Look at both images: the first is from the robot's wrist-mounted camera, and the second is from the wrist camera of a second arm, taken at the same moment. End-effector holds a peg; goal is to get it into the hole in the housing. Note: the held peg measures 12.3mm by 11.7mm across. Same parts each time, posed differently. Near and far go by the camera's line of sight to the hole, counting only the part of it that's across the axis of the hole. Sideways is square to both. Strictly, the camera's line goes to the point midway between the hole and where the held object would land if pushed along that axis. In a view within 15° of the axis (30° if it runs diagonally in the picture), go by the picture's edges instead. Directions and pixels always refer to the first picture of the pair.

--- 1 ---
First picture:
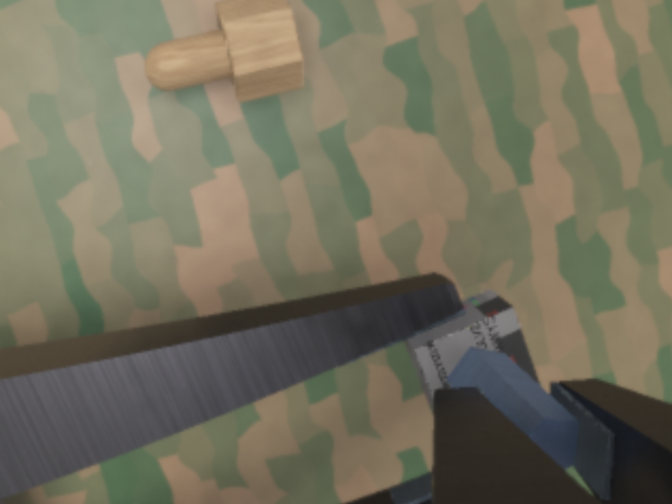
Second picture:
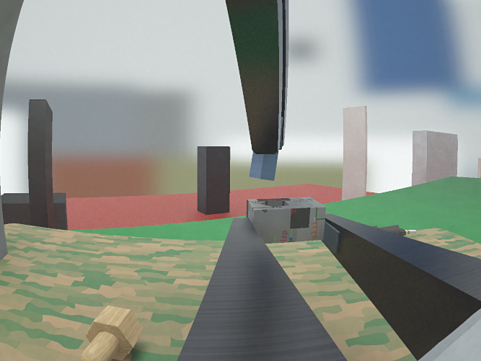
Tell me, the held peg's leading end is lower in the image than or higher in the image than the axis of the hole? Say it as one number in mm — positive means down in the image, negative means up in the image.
-6

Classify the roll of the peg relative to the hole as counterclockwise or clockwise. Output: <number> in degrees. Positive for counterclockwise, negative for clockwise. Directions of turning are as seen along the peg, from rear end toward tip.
-2.7

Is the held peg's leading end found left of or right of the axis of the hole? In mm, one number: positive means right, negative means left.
-5

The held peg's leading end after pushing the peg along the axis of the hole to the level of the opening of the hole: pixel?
(461, 355)

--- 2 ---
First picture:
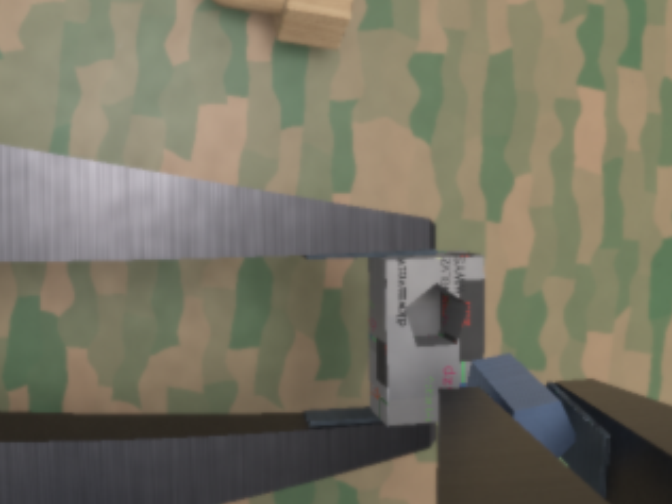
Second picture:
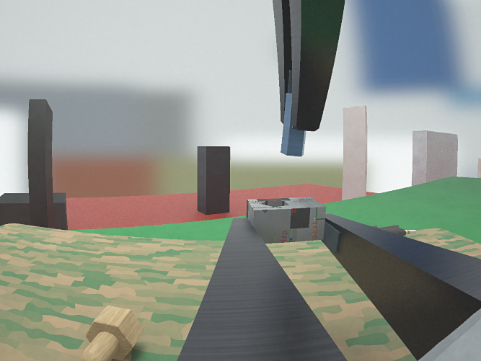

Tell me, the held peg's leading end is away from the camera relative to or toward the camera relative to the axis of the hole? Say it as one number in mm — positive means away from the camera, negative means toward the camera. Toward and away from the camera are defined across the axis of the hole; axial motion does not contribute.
8

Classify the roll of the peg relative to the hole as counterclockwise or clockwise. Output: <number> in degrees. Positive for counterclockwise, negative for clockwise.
-27.1

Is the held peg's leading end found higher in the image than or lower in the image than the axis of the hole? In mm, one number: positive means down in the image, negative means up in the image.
6

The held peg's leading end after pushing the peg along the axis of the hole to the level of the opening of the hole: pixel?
(454, 360)

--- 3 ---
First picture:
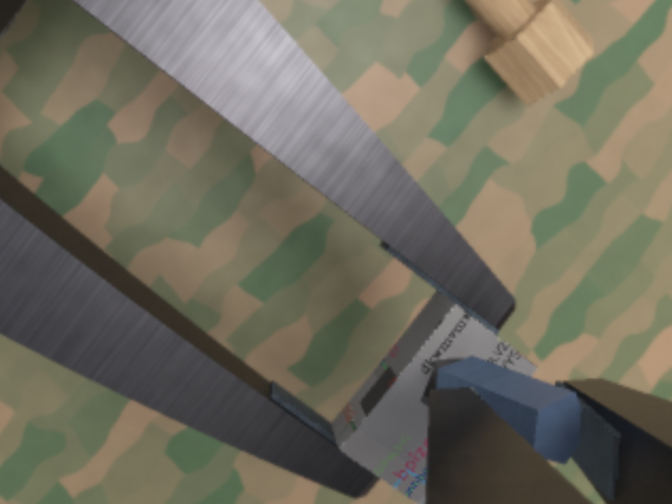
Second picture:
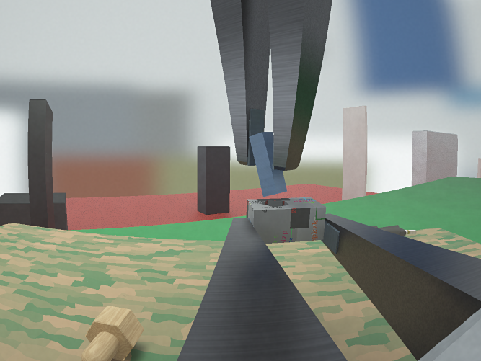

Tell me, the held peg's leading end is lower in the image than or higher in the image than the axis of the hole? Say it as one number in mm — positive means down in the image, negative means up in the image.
-2

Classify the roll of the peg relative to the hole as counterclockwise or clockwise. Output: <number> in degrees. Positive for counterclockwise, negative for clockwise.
15.4

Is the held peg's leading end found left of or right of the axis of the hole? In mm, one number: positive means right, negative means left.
-1

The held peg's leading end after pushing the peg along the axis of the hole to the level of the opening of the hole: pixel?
(454, 380)
